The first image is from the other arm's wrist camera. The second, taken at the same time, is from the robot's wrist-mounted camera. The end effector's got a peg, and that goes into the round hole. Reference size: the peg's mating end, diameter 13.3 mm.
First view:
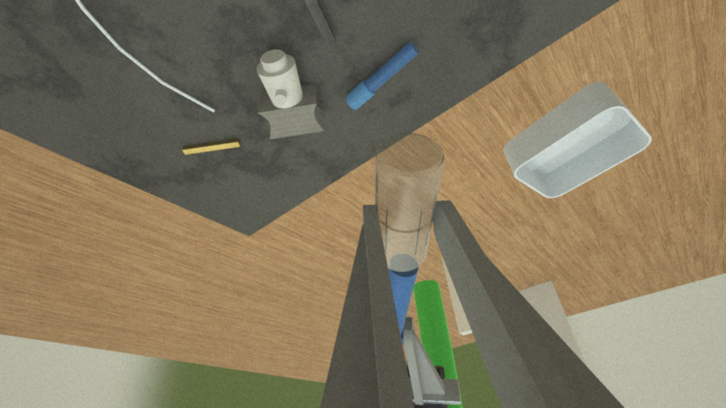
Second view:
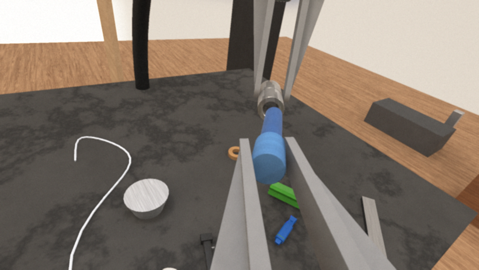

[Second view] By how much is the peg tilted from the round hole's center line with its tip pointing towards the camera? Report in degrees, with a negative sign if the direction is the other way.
-5
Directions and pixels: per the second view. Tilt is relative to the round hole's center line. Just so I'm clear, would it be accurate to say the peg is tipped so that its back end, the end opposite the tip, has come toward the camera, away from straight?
Yes
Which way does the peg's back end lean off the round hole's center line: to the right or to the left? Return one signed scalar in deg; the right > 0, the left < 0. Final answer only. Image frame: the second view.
-3
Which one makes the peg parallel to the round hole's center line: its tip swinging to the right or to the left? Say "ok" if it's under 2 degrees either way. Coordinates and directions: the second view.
left
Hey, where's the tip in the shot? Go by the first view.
(403,265)
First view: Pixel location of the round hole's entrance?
(400,250)
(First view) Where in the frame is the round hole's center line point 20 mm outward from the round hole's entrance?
(398,275)
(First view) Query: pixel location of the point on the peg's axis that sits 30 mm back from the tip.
(396,302)
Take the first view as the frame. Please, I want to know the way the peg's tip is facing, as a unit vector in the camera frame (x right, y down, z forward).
[0.06, -0.74, -0.67]
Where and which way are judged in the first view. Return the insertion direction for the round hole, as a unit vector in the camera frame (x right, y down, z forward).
[-0.02, -0.69, -0.72]
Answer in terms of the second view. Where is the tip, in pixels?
(273,115)
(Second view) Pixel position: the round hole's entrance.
(270,109)
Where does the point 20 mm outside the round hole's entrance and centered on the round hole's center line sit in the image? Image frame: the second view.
(271,119)
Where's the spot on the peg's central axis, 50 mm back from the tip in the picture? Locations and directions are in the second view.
(270,141)
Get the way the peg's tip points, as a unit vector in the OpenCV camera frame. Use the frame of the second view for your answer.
[0.17, -0.38, 0.91]
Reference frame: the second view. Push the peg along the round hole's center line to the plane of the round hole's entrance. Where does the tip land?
(273,109)
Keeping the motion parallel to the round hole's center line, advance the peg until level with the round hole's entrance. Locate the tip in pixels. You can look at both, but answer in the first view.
(405,250)
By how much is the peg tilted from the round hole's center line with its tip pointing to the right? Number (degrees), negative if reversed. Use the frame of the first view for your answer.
4
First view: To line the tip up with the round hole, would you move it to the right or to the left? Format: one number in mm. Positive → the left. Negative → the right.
2
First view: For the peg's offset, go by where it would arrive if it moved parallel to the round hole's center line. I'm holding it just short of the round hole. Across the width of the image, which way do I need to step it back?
To the left.
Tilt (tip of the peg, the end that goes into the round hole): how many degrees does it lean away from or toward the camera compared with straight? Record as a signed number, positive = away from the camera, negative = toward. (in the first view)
5°
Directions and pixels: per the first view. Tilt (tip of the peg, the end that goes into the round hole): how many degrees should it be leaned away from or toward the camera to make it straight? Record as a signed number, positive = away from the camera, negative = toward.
-5°
